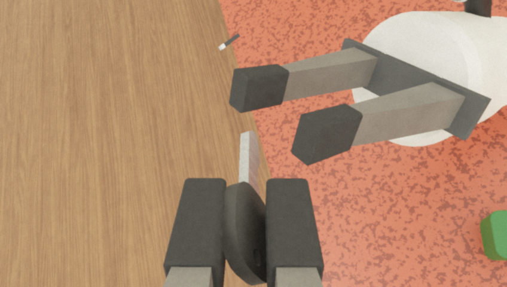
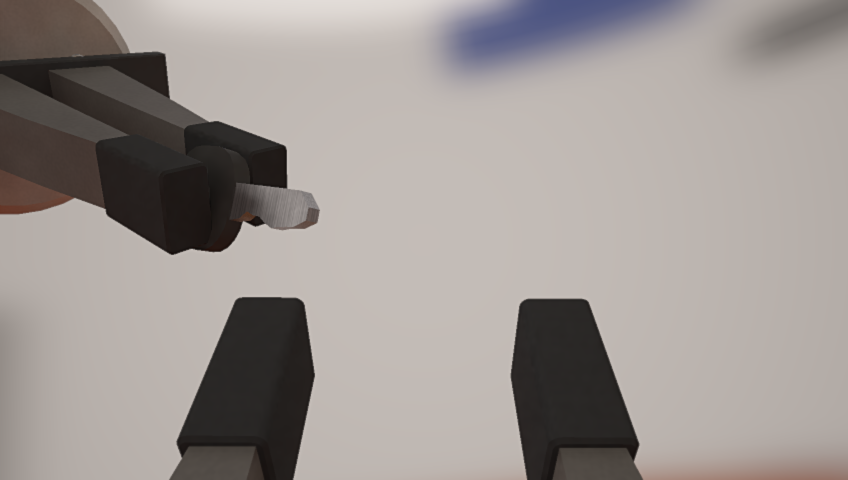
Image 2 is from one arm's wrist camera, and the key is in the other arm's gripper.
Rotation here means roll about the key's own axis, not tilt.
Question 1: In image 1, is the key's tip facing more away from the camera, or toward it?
away
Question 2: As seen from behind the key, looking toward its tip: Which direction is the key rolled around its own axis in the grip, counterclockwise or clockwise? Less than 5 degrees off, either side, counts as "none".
counterclockwise
